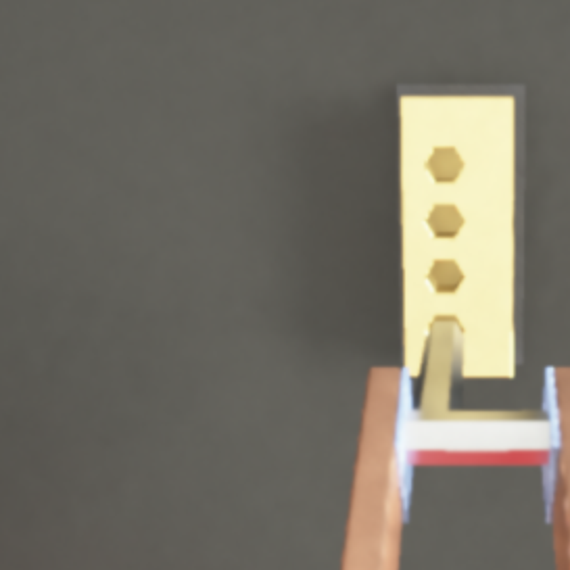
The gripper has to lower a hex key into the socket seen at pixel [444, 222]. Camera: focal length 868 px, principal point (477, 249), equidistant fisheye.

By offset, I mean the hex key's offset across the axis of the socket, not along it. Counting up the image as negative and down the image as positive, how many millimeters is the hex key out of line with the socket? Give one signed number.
+22 mm
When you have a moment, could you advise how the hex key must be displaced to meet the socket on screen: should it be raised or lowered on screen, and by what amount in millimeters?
Raised, 22 mm
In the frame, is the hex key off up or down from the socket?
down
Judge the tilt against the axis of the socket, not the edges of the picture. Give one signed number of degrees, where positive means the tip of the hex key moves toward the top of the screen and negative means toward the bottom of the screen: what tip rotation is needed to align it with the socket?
-2
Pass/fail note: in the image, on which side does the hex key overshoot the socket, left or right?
Right
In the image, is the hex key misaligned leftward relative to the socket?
No
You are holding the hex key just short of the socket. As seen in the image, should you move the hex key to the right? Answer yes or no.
No
